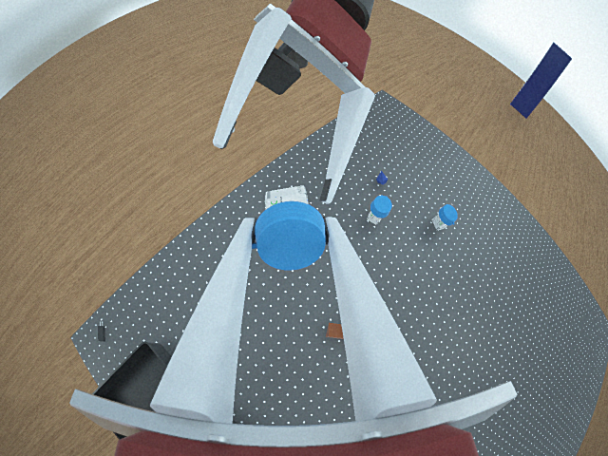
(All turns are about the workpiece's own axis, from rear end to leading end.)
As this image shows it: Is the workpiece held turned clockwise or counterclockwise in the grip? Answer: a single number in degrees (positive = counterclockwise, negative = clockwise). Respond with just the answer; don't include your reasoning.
9
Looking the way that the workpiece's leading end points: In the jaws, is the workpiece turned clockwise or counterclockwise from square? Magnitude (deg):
Counterclockwise, 9°
